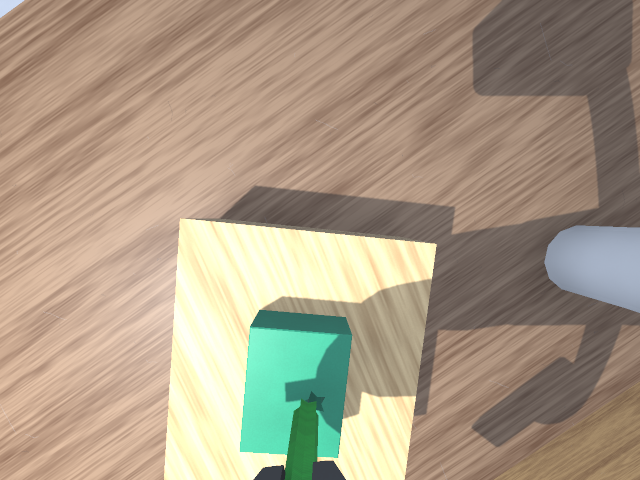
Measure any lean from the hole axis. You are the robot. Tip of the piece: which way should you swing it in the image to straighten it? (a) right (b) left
b
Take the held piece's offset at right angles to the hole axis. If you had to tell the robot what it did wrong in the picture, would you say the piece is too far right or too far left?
I'd say it's too far left.
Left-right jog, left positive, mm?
-3 mm
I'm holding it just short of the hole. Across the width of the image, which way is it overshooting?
To the left.
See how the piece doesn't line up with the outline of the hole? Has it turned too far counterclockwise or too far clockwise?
counterclockwise
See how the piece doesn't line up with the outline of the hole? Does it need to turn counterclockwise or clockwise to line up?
clockwise
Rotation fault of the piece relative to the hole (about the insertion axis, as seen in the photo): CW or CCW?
CCW
